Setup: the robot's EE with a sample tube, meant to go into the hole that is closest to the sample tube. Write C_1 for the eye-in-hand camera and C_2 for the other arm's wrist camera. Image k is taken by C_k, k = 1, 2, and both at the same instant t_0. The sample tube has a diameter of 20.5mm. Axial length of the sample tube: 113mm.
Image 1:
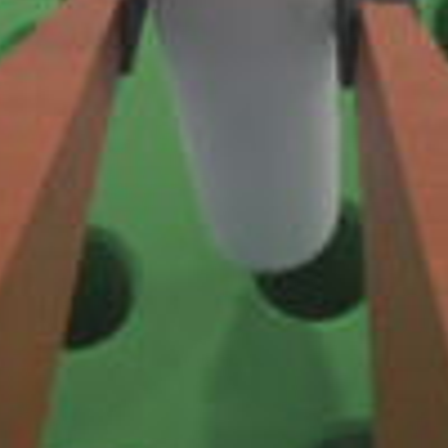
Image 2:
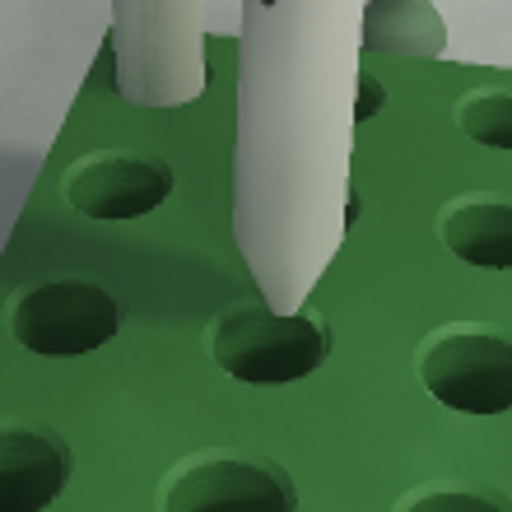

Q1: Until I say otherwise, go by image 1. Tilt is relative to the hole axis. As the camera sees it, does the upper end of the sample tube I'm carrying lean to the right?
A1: No

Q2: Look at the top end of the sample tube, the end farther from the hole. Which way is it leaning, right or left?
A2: Left
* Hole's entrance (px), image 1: (316, 259)
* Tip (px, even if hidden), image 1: (274, 251)
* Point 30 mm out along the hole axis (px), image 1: (334, 189)
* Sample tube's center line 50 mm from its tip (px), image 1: (257, 117)
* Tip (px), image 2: (283, 308)
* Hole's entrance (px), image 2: (267, 337)
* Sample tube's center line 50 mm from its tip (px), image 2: (297, 85)
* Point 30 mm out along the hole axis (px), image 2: (268, 218)
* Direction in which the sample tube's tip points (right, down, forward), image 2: [-0.07, 0.74, 0.67]
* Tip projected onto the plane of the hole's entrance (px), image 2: (283, 315)
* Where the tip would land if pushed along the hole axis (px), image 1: (274, 255)
